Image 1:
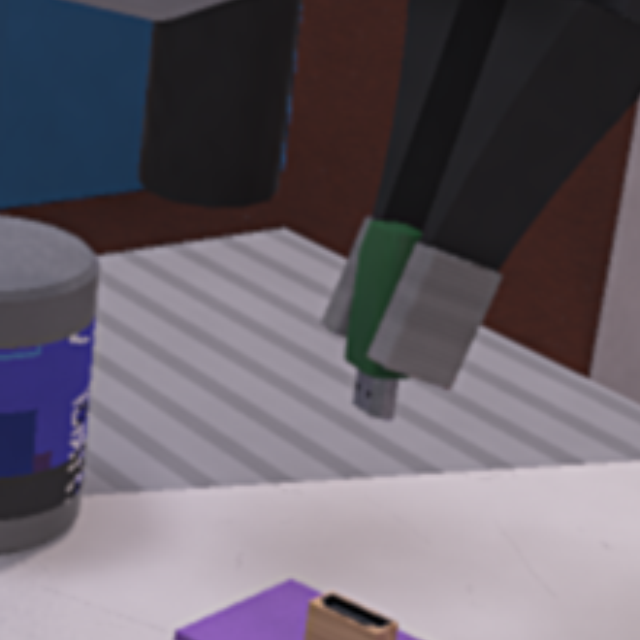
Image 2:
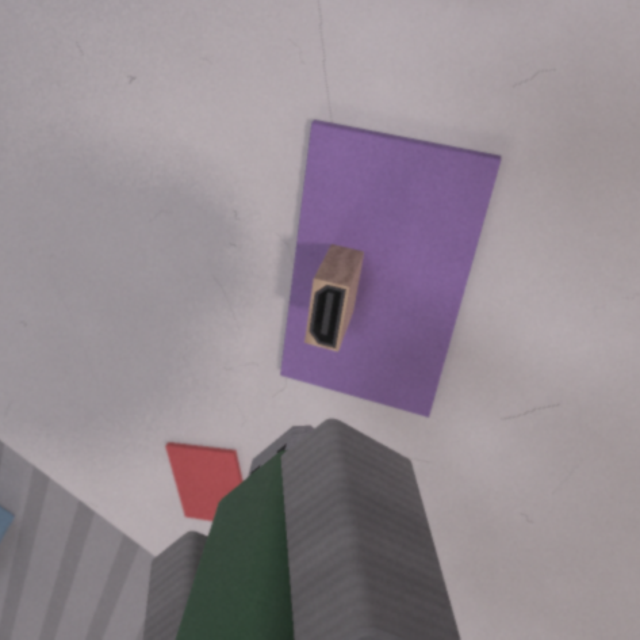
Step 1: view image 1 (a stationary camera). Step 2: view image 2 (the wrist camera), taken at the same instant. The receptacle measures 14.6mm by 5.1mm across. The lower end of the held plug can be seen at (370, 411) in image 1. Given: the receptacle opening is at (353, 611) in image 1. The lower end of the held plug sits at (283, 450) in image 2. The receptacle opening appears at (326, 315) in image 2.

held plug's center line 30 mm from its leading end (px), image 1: (390, 270)
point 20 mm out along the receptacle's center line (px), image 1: (365, 528)
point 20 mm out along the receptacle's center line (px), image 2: (302, 371)
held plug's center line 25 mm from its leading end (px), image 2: (252, 593)
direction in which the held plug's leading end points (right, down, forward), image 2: [0.14, -0.38, 0.92]
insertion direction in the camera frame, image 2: [0.28, -0.43, 0.86]
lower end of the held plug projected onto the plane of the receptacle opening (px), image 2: (343, 301)
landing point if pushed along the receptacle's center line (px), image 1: (344, 598)
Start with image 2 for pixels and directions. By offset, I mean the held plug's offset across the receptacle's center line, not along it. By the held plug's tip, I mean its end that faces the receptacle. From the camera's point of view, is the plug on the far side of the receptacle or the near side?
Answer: The near side
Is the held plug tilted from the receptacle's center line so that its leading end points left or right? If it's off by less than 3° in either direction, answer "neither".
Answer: left
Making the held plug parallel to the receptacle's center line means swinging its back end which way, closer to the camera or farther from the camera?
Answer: farther
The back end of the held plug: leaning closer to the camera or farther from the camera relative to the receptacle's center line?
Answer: closer
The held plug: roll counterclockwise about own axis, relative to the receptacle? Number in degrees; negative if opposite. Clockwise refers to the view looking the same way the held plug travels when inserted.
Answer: -34.5
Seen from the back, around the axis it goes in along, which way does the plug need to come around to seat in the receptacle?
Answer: Counterclockwise
